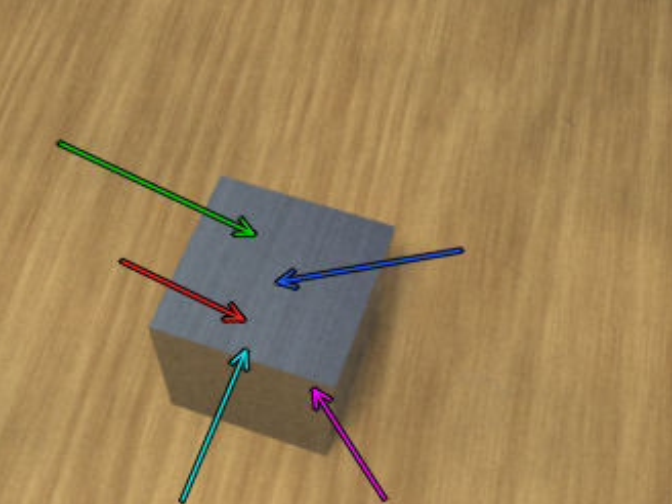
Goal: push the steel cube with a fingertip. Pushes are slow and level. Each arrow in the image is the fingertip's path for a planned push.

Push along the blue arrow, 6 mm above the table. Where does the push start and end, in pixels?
From (460, 250) to (278, 281)

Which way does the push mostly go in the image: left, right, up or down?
left

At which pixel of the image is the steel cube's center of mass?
(275, 321)

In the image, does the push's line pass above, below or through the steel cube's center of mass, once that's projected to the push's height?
Above it

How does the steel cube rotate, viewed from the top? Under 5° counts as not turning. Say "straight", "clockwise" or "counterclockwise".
counterclockwise
